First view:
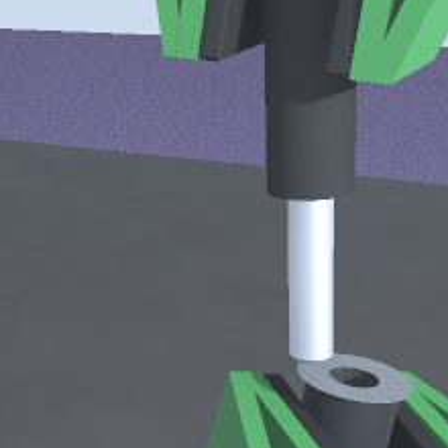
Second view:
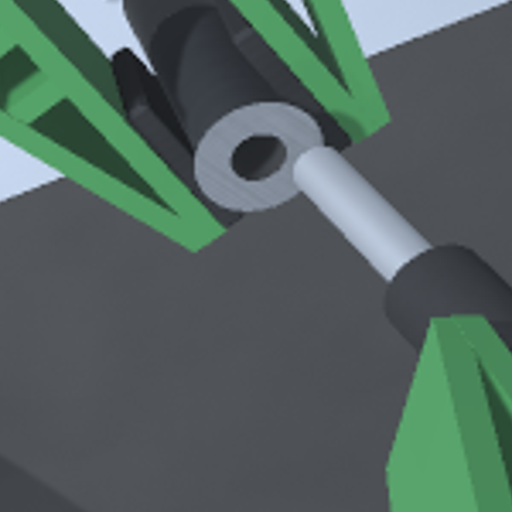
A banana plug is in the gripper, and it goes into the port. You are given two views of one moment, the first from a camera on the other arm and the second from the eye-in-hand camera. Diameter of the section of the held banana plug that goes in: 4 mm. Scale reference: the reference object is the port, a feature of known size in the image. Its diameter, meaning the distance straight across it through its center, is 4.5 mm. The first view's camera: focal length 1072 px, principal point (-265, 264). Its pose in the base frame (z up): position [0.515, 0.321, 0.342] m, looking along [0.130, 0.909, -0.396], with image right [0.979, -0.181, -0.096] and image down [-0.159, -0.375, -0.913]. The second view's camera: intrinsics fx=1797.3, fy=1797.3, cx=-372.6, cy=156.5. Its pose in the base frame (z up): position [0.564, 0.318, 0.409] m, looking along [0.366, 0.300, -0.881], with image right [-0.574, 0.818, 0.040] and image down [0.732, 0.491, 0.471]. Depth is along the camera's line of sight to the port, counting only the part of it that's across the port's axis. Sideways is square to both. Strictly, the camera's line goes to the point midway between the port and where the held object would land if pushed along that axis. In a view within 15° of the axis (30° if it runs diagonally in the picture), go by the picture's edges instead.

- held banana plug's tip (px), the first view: (311, 358)
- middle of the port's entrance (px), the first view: (354, 377)
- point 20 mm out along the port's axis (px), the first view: (395, 188)
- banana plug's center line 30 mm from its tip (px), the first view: (309, 68)
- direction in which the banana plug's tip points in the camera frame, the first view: [0.16, 0.95, 0.28]
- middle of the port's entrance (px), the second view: (258, 157)
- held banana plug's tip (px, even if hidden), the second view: (312, 163)
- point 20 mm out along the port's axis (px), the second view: (342, 303)
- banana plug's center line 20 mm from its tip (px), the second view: (449, 305)
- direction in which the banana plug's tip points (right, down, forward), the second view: [-0.17, -0.50, 0.85]
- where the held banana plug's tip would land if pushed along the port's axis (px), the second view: (310, 160)
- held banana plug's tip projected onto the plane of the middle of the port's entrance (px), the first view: (310, 363)
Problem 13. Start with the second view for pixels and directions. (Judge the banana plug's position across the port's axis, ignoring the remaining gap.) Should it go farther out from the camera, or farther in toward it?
Farther in toward the camera, 2.6 mm.
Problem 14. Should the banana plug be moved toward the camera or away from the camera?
toward the camera
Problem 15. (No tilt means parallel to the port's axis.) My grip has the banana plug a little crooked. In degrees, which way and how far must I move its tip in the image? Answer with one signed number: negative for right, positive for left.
-8°
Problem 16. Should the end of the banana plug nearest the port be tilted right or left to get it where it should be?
right
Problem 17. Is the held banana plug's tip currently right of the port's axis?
yes
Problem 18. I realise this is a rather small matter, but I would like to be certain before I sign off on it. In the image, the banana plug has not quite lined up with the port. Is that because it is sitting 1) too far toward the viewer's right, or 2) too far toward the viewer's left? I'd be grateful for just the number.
1
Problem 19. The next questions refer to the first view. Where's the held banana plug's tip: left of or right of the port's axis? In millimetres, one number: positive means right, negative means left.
-4.1
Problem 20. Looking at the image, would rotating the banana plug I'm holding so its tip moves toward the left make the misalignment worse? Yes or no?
No
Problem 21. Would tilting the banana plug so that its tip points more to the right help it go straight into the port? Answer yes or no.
no
